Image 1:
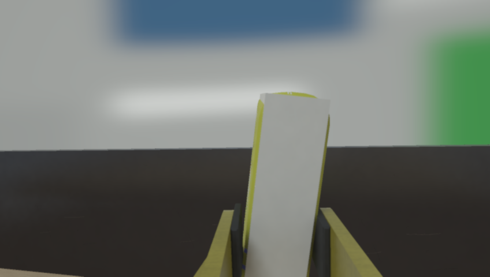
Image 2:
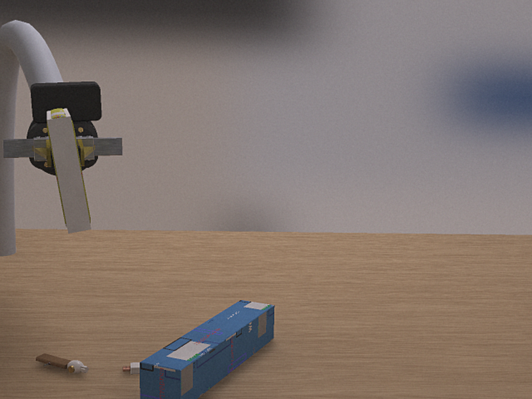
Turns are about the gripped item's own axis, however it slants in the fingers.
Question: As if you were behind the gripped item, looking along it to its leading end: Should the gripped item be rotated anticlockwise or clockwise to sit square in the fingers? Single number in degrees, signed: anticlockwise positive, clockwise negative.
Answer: 8
